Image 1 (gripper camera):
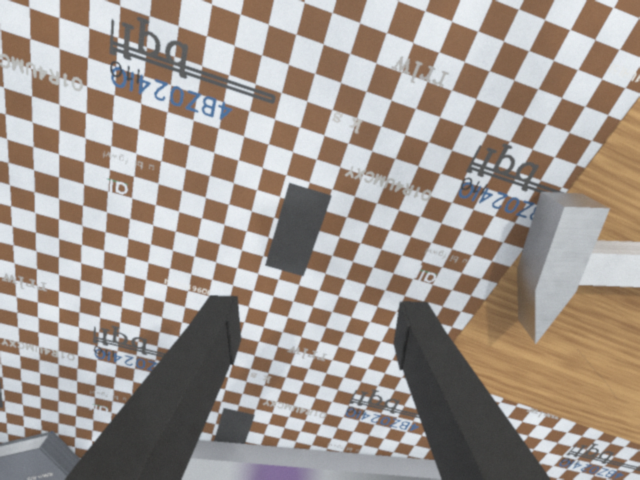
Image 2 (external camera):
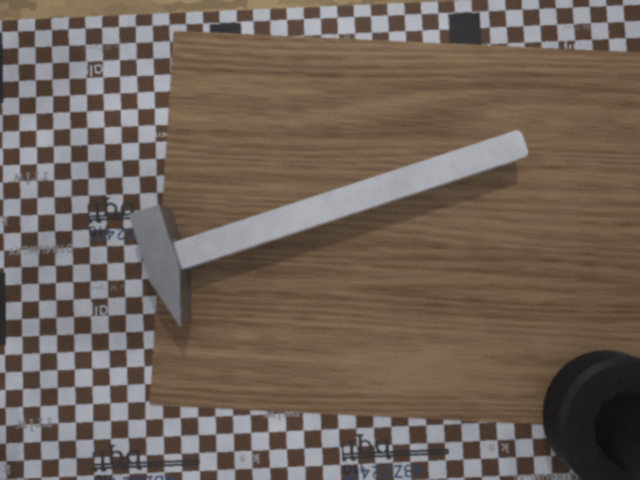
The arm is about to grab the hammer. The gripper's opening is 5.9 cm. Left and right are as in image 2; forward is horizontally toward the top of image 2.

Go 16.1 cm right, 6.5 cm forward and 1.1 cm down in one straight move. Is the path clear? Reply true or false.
true
